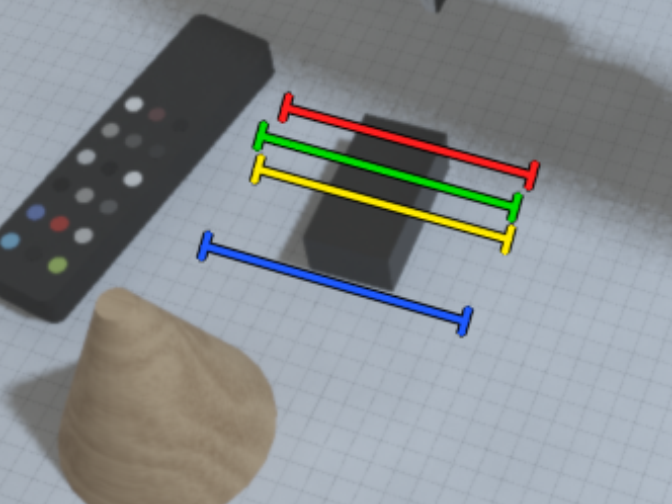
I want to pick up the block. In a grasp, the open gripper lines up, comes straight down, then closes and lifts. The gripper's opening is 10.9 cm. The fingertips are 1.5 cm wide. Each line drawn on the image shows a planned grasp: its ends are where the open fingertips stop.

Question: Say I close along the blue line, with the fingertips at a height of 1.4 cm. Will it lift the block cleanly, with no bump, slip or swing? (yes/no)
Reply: no
